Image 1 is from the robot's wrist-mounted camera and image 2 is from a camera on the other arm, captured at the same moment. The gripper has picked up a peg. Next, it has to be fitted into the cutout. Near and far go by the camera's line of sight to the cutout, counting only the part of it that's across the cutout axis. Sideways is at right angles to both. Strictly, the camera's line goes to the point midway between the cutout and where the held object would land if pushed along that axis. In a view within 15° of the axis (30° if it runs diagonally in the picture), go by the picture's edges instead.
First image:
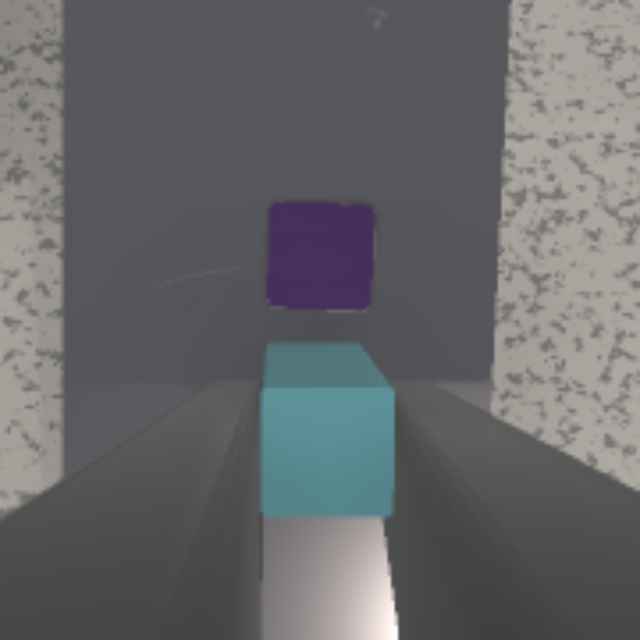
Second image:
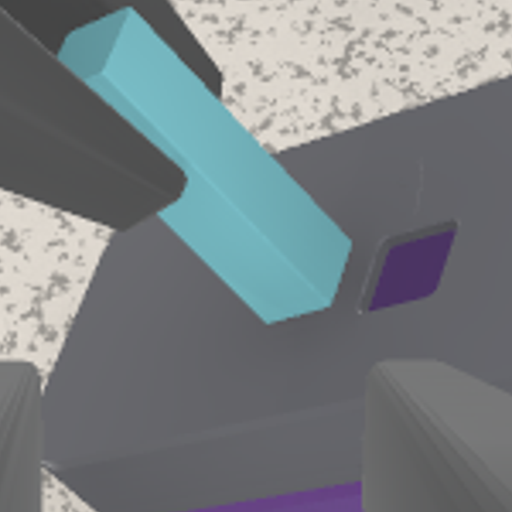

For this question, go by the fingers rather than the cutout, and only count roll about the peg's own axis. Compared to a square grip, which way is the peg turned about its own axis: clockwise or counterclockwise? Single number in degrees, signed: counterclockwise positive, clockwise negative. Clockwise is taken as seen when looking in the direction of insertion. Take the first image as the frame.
0
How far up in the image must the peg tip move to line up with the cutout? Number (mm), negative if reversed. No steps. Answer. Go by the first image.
15.5
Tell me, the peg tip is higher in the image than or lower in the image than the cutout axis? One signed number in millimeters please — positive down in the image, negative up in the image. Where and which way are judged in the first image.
15.5
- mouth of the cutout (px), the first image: (321,256)
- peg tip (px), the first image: (313,390)
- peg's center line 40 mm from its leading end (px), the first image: (326,444)
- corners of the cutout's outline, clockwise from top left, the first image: (269,201), (376,204), (372,311), (266,308)
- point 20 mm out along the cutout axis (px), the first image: (329,260)
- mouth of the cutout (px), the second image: (406,265)
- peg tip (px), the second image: (308,282)
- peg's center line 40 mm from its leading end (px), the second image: (110,78)
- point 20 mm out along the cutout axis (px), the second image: (310,163)
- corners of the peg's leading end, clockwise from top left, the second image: (288,259), (353,239), (330,306), (264,324)
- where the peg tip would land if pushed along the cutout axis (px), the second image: (313,287)
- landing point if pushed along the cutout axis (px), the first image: (313,389)
